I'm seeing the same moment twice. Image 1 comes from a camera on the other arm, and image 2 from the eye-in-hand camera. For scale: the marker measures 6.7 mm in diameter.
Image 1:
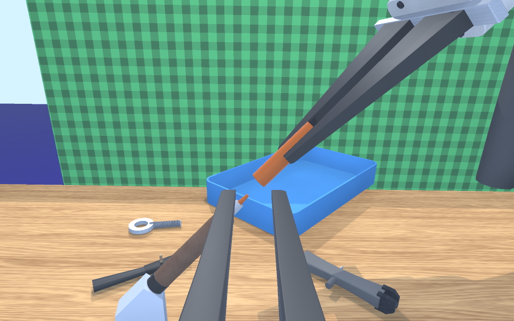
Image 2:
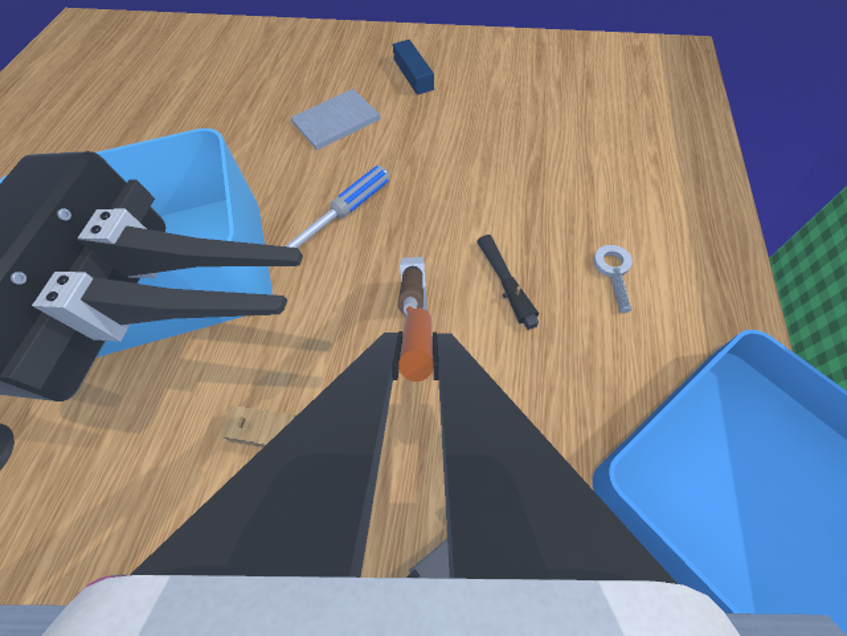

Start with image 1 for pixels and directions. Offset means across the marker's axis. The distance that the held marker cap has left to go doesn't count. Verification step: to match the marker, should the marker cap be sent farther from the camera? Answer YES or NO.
NO
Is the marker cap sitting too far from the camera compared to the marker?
Yes
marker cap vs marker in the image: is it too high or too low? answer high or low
high
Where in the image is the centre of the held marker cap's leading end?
x=258, y=180
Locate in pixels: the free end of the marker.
x=247, y=195
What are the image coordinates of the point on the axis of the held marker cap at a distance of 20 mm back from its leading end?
x=280, y=159
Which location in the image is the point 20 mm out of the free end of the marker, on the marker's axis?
x=270, y=173
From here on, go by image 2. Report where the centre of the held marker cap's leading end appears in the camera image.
x=418, y=320
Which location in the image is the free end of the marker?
x=409, y=314
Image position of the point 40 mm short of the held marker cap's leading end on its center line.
x=416, y=356
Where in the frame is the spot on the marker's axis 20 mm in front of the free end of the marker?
x=408, y=328
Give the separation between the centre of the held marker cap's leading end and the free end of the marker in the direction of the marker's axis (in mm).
10.8 mm
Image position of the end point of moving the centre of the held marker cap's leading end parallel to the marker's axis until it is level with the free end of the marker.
x=418, y=313
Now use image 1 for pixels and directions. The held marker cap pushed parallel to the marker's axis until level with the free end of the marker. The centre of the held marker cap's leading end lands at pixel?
x=246, y=192
